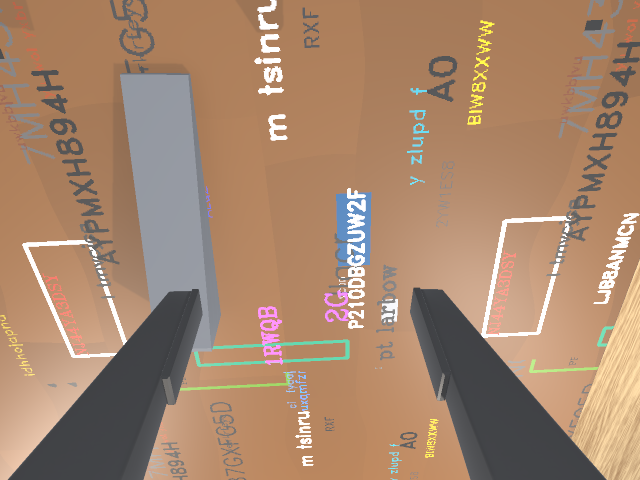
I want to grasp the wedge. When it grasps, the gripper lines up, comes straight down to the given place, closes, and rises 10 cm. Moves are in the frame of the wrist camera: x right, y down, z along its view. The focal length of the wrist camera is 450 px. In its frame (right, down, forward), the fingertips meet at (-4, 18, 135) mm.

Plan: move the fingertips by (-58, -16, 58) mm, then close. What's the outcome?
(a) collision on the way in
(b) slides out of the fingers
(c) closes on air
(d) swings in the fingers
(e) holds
e

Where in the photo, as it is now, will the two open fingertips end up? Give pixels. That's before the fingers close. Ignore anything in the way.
(100, 244) and (249, 243)

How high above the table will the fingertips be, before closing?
5 mm
